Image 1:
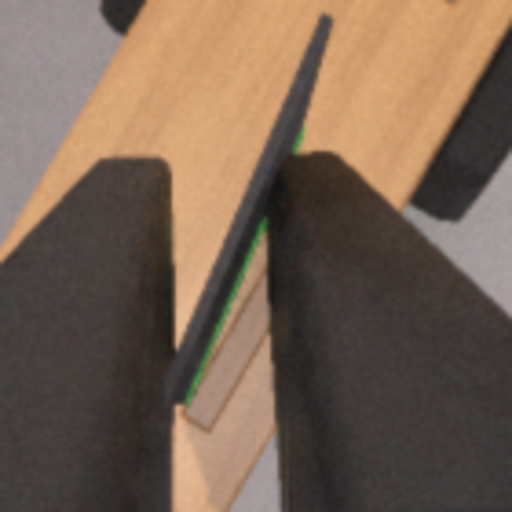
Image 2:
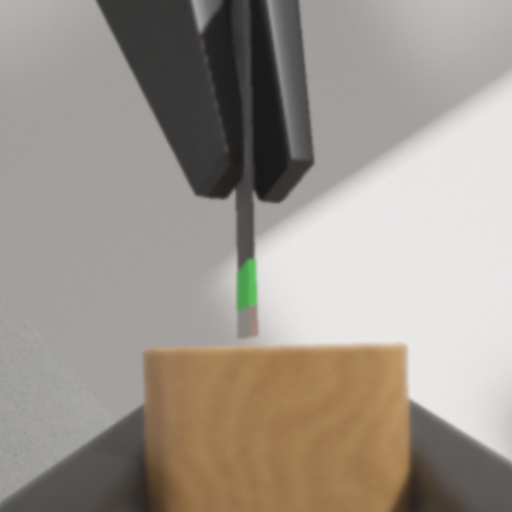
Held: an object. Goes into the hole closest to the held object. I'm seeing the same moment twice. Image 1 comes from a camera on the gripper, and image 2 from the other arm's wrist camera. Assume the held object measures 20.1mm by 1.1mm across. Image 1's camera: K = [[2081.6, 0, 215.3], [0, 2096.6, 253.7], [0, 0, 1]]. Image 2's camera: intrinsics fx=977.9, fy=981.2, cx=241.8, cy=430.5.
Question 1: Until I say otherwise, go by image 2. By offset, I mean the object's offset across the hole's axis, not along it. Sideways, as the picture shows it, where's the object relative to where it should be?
Too far right
